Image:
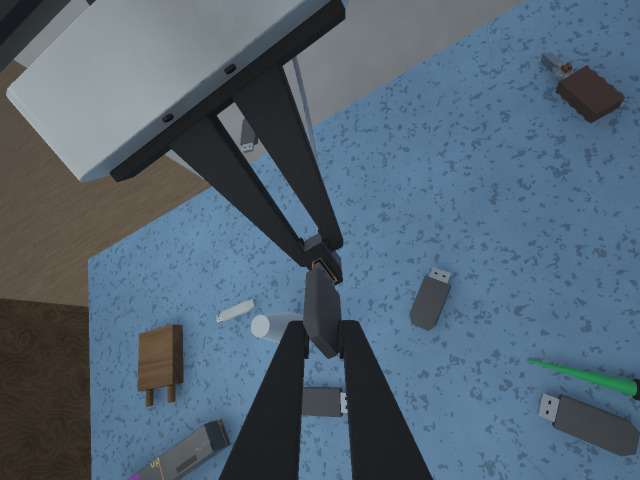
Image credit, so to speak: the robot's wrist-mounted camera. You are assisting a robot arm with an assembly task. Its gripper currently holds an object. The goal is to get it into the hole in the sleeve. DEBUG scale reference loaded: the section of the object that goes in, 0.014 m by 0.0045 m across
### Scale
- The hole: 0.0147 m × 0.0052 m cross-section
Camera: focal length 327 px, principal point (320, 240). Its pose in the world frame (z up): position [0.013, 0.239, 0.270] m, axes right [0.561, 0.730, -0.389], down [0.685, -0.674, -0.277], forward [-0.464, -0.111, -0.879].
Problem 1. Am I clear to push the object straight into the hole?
Yes. It's lined up and straight, so slide it straight in.

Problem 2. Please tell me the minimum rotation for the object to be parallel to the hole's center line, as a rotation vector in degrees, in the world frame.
[0, 0, 0]

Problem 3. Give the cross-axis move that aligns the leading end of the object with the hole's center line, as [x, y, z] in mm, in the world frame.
[0.2, -0.2, -0.3]
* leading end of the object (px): (323, 273)
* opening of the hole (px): (323, 272)
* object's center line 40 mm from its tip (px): (323, 332)
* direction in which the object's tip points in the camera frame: [0.00, -0.49, 0.87]
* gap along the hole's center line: 1.6 mm
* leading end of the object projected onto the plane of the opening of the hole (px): (323, 271)
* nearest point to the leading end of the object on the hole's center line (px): (323, 274)
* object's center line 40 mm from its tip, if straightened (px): (324, 332)
